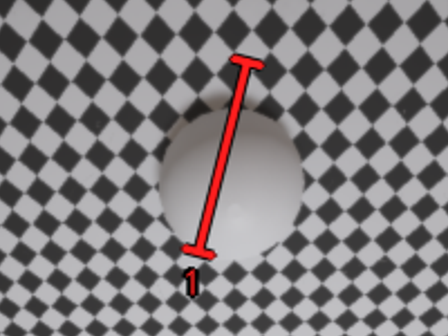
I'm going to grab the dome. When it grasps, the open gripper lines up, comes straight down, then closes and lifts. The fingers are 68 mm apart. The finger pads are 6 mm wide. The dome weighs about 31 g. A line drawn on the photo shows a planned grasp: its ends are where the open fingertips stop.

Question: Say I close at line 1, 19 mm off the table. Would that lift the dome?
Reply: No
